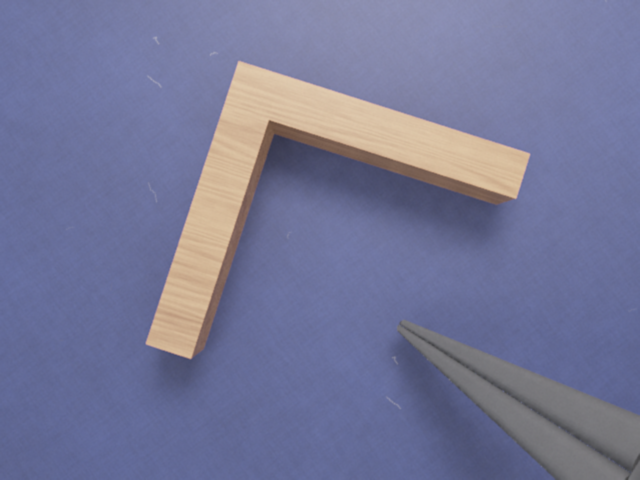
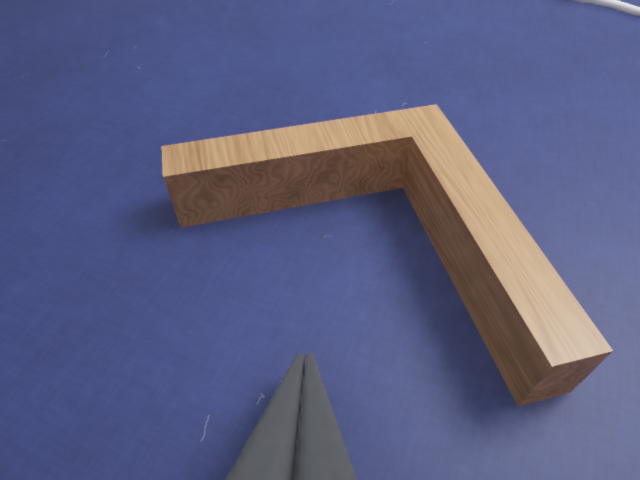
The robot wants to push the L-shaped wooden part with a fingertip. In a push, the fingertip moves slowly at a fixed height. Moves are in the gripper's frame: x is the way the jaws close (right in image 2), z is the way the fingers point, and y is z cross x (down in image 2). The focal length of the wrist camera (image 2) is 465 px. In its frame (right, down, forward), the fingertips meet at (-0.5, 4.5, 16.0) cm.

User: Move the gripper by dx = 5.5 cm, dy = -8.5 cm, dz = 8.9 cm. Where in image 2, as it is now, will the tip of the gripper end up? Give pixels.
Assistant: (417, 144)

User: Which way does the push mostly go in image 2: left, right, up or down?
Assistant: up

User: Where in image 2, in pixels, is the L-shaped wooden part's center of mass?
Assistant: (383, 200)

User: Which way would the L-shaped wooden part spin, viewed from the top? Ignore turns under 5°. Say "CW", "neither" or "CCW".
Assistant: neither

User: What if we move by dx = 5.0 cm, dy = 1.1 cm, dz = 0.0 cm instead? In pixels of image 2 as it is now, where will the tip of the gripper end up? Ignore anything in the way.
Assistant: (448, 401)

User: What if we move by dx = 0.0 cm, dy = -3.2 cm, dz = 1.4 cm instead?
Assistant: (306, 272)

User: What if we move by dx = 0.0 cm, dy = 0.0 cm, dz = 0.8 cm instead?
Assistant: (305, 362)

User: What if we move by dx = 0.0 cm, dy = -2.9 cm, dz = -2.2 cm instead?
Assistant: (301, 303)
